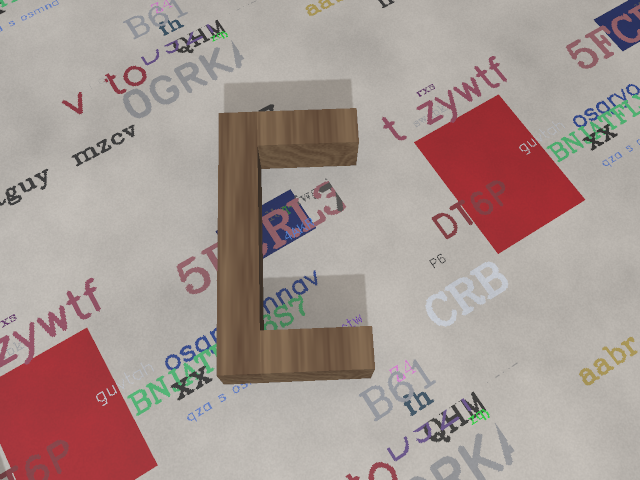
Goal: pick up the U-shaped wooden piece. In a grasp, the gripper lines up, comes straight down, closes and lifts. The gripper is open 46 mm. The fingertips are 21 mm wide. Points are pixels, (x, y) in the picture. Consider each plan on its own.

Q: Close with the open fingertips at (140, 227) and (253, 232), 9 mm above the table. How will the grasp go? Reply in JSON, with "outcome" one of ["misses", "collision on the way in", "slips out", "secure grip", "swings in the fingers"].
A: {"outcome": "collision on the way in"}

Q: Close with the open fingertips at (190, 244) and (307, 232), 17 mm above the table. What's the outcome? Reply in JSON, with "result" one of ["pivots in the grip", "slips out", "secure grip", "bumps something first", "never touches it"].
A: {"result": "secure grip"}

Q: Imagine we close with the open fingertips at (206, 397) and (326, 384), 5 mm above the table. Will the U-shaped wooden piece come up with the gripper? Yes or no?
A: No

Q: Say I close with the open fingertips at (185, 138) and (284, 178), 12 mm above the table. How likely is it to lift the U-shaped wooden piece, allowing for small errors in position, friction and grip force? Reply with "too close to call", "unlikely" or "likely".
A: too close to call
